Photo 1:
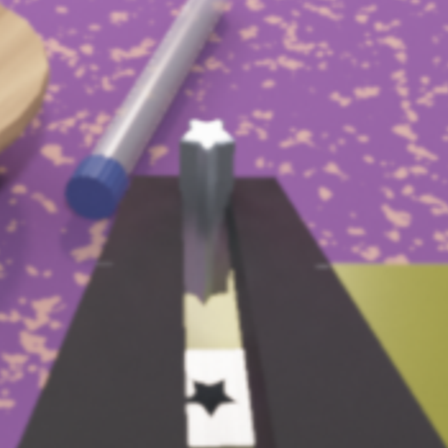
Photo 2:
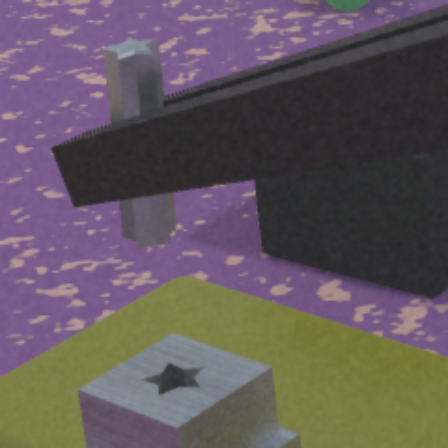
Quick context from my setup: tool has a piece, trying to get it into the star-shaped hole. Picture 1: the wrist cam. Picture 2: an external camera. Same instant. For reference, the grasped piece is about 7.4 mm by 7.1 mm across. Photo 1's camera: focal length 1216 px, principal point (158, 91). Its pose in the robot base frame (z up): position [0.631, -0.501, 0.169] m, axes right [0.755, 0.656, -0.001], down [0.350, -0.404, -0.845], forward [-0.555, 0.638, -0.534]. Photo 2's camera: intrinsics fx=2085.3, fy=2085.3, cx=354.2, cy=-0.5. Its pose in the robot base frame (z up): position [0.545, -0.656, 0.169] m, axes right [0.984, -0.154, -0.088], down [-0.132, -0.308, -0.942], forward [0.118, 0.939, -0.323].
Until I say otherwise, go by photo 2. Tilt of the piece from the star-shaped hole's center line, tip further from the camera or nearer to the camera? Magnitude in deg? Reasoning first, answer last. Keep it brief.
If it were straight, the piece would be seen about 65° from end-on
It's seen about 63° from end-on
Its rear end leans 65 - 63 = 2° nearer to the camera, so its tip points further from the camera
Final answer: 2 deg further

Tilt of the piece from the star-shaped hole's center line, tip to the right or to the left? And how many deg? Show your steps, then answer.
Tip at (151, 239)
20 mm back along its center line: (137, 104)
If it were straight, that would be at (133, 103)
The difference has a component of 4.4 px to the right
At about 7.58 px/mm, that's 4.4 / 7.58 = 0.6 mm
Its rear end leans asin(0.6 / 20) = 2° that way, so its tip points to the left
Final answer: 2 deg left
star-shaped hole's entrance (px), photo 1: (209, 395)
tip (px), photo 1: (203, 289)
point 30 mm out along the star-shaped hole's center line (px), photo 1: (214, 245)
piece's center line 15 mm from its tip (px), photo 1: (205, 210)
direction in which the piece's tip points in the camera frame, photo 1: [0.00, 0.82, 0.57]
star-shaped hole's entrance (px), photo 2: (175, 378)
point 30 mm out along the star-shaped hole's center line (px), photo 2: (149, 182)
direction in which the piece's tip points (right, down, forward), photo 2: [0.05, 0.93, 0.35]
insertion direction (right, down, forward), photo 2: [0.09, 0.94, 0.32]
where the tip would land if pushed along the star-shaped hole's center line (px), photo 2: (170, 383)
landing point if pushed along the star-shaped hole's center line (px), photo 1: (200, 398)

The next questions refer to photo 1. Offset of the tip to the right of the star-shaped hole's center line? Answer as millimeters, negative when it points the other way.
-1.4
